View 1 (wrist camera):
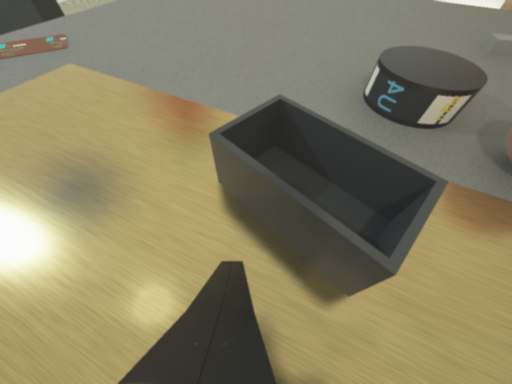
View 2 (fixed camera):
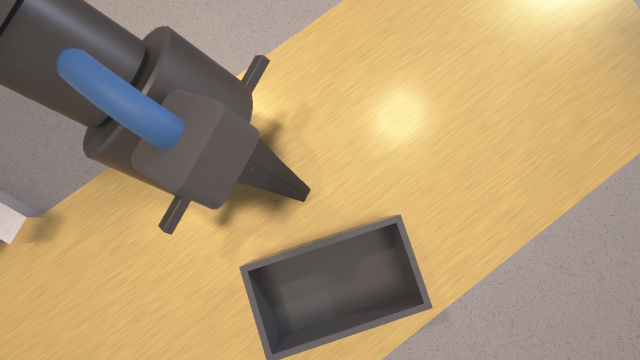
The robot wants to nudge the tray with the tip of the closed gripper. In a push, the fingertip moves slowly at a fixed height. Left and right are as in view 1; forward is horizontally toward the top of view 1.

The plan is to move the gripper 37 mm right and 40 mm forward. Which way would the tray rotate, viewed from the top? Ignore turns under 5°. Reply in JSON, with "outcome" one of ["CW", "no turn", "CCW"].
{"outcome": "no turn"}
